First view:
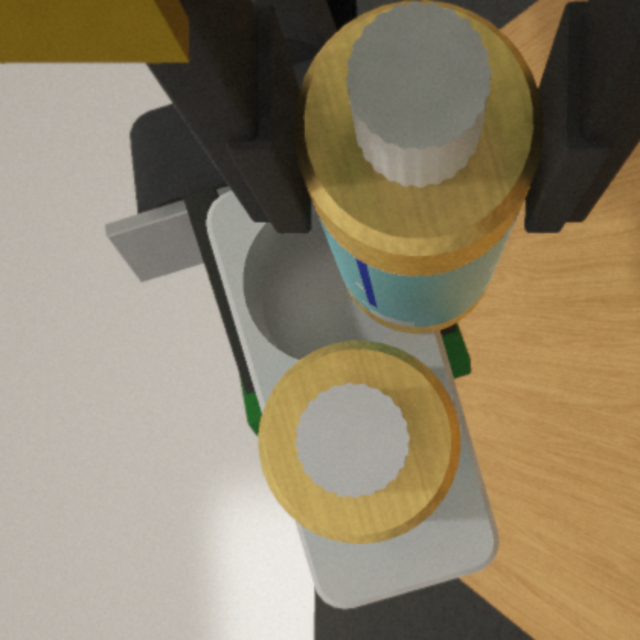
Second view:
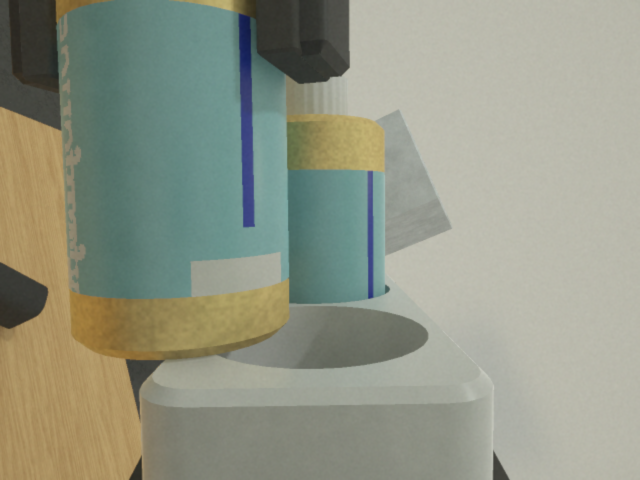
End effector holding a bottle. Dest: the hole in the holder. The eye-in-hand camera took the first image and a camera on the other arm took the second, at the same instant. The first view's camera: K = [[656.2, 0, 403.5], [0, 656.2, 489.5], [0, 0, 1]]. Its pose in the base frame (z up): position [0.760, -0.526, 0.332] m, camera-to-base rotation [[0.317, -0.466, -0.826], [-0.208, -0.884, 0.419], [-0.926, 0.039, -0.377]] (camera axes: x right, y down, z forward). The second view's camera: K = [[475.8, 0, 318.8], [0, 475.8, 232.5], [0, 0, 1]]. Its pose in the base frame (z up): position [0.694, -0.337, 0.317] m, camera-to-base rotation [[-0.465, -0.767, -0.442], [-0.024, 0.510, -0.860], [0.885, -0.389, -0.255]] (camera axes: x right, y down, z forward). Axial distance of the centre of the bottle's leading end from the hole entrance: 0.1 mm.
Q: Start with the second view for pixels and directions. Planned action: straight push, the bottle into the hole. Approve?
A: Not yet. Move the bottle 24 mm right and 4 mm closer to the camera. Then slide it straight in.
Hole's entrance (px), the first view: (324,281)
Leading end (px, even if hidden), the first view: (417,257)
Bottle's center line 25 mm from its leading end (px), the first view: (417,221)
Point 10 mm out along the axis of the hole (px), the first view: (318,270)
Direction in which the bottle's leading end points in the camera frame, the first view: [0.02, -0.04, 1.00]
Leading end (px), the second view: (187,329)
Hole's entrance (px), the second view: (314,330)
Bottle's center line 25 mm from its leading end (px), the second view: (183,197)
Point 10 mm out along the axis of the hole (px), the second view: (314,277)
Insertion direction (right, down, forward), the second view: [0.01, 1.00, 0.07]
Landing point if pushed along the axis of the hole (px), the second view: (187,330)
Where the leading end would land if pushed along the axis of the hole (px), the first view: (417,257)
